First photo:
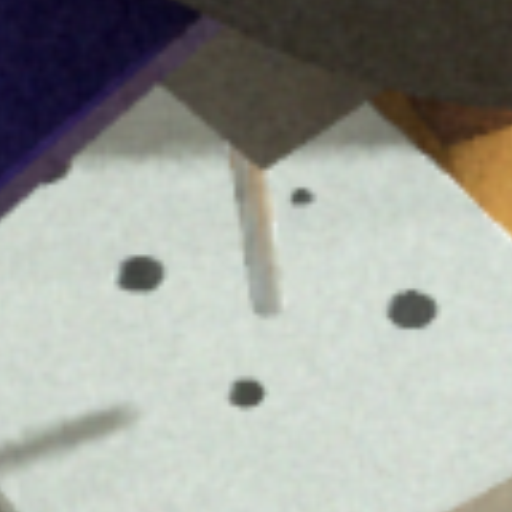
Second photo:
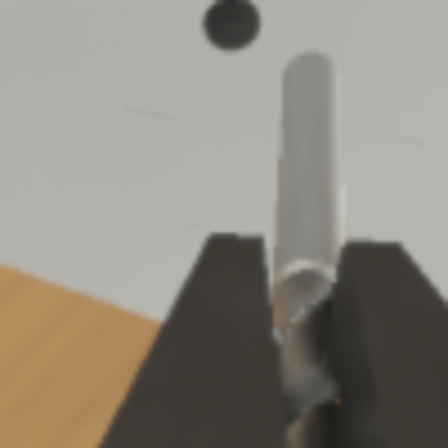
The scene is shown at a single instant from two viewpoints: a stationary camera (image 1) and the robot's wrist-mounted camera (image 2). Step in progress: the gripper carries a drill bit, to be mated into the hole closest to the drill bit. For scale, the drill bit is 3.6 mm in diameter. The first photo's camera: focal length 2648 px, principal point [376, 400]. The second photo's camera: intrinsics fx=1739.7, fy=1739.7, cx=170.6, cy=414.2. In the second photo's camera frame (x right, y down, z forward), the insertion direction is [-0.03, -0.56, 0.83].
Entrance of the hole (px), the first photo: [245, 393]
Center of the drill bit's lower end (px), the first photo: [269, 305]
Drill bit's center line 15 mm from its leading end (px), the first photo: [255, 206]
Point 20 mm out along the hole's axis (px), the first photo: [238, 252]
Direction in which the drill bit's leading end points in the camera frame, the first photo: [0.06, 0.61, 0.79]
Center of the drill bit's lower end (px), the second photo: [311, 76]
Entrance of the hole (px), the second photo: [231, 23]
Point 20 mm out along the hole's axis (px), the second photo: [252, 149]
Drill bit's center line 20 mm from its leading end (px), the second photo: [308, 218]
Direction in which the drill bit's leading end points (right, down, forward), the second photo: [0.07, -0.55, 0.83]
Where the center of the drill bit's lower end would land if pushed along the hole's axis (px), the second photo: [298, 25]
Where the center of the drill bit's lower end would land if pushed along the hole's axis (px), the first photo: [271, 366]
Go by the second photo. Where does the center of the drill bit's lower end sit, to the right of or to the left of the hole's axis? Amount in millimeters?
4.4 mm right
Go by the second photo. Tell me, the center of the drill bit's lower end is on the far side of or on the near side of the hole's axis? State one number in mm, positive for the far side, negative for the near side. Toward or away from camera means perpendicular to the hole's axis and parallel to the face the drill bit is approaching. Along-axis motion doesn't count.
1.2
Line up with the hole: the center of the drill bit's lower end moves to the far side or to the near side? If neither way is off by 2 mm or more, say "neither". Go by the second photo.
neither
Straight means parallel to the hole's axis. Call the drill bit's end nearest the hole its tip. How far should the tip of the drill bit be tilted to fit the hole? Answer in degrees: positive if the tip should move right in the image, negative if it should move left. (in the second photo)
-5.8°
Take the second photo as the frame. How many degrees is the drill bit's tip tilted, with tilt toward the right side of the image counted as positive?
5.8°
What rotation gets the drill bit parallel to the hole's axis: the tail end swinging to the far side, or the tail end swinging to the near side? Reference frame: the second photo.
Far side
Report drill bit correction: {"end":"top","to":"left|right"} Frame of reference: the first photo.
{"end":"top","to":"right"}
